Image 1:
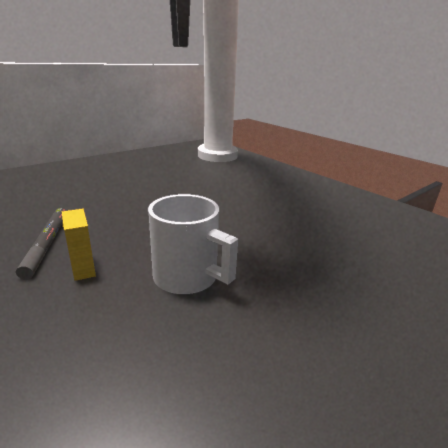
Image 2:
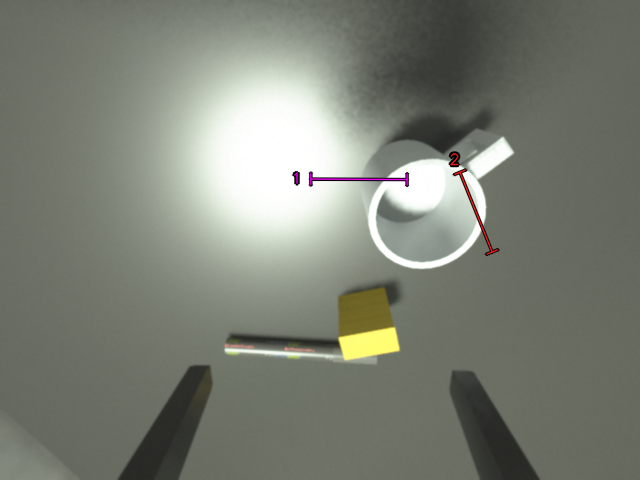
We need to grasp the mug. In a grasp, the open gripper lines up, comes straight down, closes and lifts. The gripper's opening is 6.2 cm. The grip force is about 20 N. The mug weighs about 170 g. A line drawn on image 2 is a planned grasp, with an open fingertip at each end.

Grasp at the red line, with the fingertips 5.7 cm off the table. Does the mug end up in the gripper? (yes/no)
no
